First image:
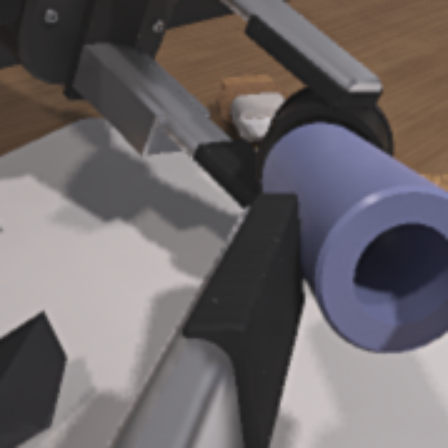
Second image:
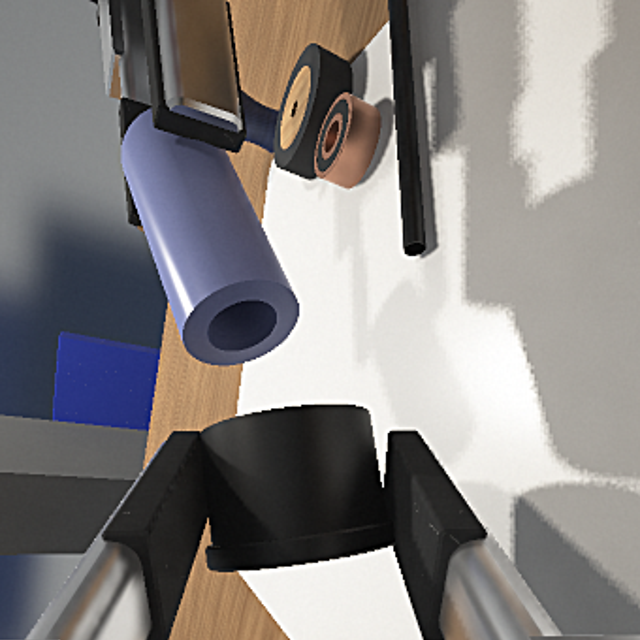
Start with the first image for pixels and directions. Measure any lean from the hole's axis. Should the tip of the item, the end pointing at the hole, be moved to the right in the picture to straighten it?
Yes
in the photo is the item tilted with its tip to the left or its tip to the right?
left
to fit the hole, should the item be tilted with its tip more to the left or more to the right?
right
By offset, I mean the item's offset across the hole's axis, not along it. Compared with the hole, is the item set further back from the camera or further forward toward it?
Further forward
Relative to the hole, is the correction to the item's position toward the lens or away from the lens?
Away from the lens
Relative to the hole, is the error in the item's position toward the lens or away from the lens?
Toward the lens
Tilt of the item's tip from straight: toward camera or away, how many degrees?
Away, 11°
